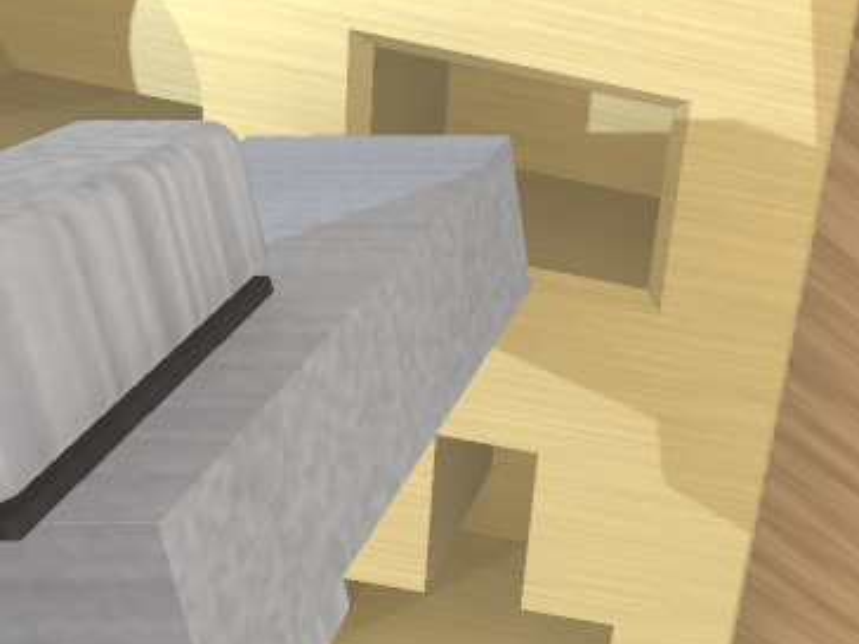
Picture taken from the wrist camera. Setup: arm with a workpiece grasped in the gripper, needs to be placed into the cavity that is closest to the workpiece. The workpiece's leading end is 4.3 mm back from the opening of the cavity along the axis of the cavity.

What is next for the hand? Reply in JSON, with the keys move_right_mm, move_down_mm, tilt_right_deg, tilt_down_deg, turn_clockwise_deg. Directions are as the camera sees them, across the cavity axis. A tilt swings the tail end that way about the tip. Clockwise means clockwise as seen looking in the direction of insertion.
{"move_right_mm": 7.9, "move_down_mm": -1.1, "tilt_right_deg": 0, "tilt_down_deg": 1, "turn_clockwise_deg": 13}

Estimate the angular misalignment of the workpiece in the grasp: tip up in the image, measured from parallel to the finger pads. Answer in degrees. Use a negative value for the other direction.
-1
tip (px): (393, 213)
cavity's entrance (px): (511, 179)
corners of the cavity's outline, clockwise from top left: (367, 50), (670, 114), (644, 297), (359, 241)
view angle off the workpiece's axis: 30°
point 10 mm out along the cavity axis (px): (471, 229)
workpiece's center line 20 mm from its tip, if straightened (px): (277, 336)
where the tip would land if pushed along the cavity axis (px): (413, 192)
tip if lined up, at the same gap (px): (495, 199)
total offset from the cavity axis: 8.0 mm
